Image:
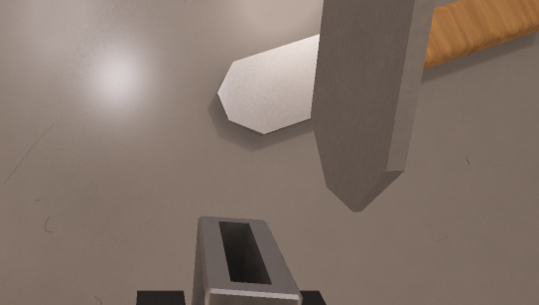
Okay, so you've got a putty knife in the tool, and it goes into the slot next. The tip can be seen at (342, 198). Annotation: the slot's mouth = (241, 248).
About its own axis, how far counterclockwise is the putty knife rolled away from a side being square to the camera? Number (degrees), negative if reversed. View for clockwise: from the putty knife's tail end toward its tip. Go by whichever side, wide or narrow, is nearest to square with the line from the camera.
+25

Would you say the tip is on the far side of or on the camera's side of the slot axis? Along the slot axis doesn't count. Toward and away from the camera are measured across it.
Far side

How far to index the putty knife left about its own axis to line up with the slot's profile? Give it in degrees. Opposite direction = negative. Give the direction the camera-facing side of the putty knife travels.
+10

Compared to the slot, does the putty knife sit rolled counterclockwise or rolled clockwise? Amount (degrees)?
Counterclockwise, 10°

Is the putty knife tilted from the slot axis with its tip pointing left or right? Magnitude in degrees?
0°

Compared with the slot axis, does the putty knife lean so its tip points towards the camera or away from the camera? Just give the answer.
Away
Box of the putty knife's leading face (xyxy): [326, 186, 361, 212]
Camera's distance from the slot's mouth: 8.5 cm
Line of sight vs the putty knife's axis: 69°
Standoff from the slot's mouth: 7 mm
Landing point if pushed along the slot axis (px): (336, 246)
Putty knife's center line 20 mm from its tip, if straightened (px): (364, 40)
